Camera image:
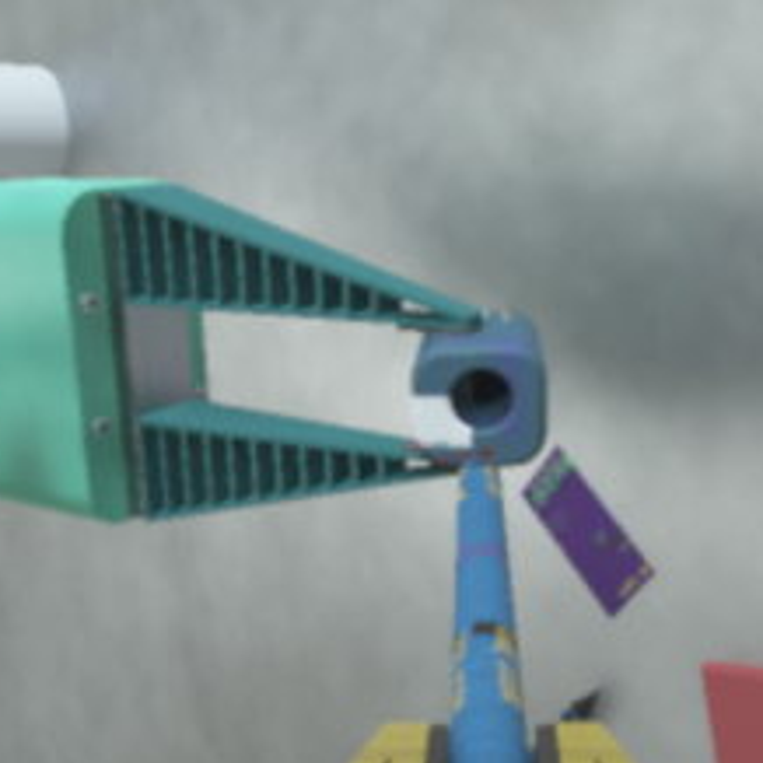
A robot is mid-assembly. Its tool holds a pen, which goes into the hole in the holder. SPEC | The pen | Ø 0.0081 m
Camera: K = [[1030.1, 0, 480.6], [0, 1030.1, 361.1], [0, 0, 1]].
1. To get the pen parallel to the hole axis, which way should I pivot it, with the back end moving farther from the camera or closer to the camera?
Farther

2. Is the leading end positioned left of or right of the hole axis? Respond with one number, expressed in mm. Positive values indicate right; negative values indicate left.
-0.2

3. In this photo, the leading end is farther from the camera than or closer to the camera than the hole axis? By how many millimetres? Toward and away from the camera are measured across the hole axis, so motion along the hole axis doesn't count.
Farther, 5.4 mm
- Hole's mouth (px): [481, 401]
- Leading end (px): [479, 456]
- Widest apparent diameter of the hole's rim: 63 px
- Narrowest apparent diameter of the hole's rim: 61 px
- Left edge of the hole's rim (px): [449, 400]
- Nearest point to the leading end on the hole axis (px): [480, 431]
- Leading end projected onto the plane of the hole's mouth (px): [480, 424]
